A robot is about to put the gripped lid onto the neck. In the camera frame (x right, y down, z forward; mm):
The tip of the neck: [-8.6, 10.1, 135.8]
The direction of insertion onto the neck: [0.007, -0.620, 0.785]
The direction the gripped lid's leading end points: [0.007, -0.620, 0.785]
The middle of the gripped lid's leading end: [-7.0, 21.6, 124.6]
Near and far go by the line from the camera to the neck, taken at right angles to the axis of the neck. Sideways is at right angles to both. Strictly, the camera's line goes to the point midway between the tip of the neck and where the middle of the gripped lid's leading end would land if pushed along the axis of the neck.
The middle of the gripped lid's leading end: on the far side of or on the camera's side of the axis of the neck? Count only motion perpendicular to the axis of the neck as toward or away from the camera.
Far side
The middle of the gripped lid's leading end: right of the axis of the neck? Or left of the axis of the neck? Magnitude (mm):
Right, 2 mm
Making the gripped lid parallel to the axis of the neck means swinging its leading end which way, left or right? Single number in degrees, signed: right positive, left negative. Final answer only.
0
